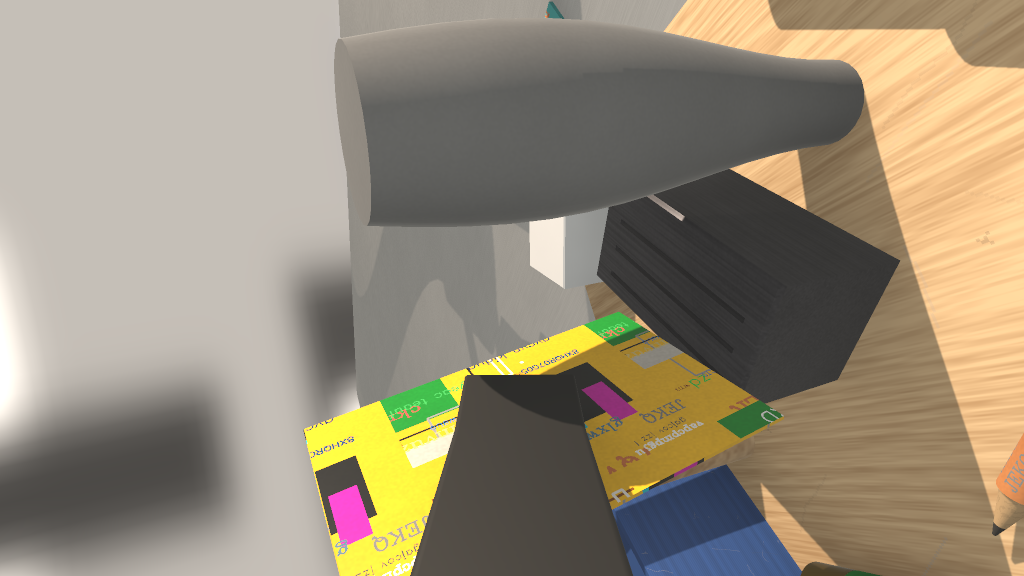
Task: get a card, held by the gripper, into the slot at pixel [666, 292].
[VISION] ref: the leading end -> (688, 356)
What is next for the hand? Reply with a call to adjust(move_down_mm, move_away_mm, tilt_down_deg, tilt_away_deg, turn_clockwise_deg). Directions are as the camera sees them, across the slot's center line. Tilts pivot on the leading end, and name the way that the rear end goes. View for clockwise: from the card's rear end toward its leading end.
adjust(-17.3, 21.8, -7, -1, 11)
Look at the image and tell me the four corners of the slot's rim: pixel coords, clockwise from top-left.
(617, 246), (731, 346), (730, 352), (616, 250)
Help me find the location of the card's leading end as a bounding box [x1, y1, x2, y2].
[622, 313, 779, 415]
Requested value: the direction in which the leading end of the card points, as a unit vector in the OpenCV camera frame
[0.89, -0.29, 0.36]
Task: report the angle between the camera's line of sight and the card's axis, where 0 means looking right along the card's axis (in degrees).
55
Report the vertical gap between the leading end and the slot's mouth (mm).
15.1
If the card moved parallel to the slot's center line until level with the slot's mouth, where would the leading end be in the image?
(736, 343)
